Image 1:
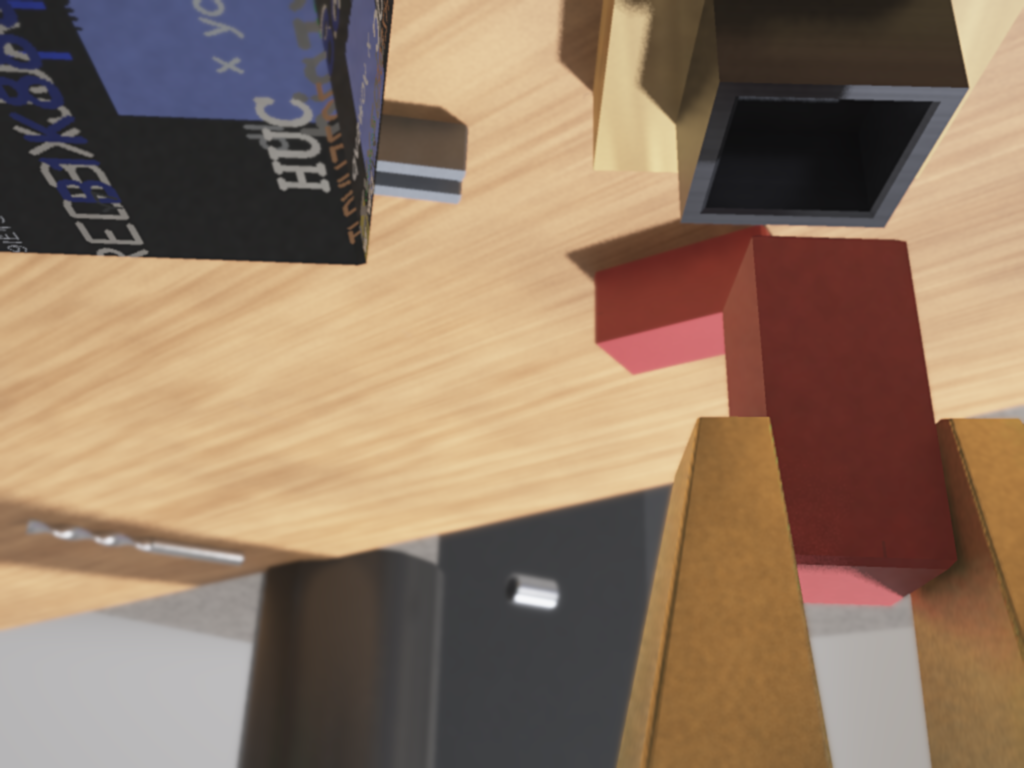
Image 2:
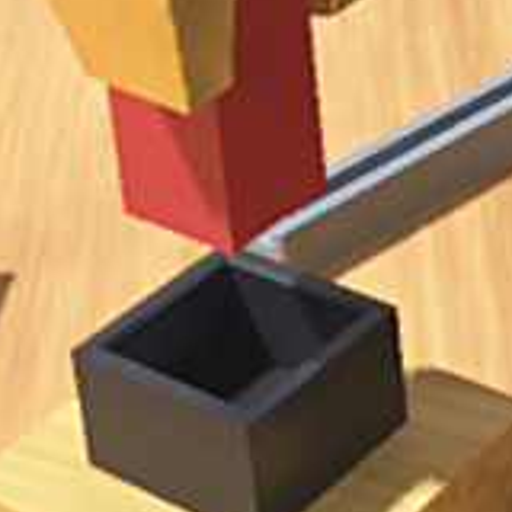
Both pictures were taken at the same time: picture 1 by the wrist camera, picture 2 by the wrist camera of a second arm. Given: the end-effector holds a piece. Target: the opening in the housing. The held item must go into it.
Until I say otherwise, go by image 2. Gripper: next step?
It's lined up and straight, so push it straight in.
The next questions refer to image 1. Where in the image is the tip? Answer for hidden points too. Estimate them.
(807, 273)
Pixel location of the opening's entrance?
(810, 162)
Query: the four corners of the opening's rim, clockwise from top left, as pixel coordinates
(739, 99), (934, 104), (870, 215), (705, 211)
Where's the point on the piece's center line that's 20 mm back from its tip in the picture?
(825, 441)
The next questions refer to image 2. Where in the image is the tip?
(226, 205)
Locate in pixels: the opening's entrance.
(234, 327)
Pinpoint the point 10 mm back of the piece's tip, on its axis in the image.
(217, 126)
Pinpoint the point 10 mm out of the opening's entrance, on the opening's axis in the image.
(225, 251)
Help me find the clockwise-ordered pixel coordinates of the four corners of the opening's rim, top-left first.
(103, 345), (226, 257), (364, 310), (243, 406)
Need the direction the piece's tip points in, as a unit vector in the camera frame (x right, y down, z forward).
[0.09, 0.92, 0.38]
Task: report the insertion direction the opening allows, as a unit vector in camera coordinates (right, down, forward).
[0.09, 0.92, 0.38]
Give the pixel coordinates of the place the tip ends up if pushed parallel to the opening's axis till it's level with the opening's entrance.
(241, 319)
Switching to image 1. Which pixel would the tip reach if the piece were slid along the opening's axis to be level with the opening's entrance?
(795, 164)
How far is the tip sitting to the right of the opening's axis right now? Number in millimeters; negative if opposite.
-1.6
